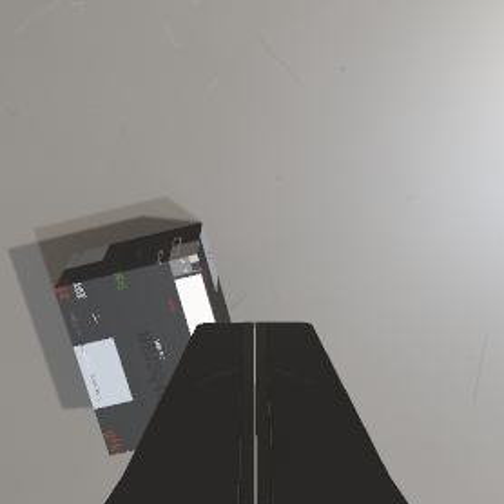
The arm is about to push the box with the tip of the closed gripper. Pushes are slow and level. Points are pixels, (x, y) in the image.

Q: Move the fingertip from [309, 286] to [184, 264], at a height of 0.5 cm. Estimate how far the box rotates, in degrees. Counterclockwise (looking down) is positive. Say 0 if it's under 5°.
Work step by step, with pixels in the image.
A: In the image, it goes mostly left.
The center of mass is at [157, 336]. Projected to the push's height, it's at [160, 323].
The push's line passes above the center of mass.
Pushing left, above the center of mass, turns it counterclockwise.
Answer: 31
